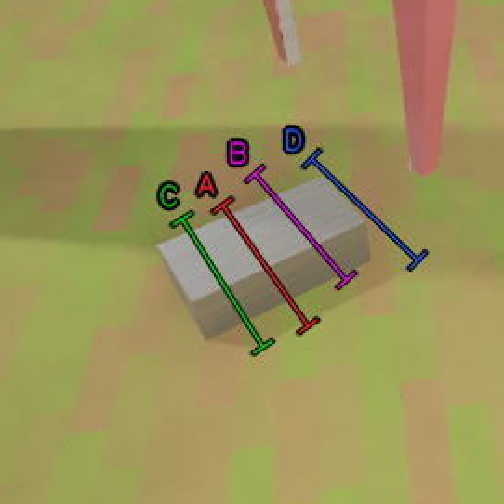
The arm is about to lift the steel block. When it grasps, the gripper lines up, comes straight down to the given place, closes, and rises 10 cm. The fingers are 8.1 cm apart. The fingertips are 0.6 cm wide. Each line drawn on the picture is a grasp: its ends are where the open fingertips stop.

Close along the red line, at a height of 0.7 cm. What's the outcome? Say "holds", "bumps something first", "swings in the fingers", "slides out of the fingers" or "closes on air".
holds
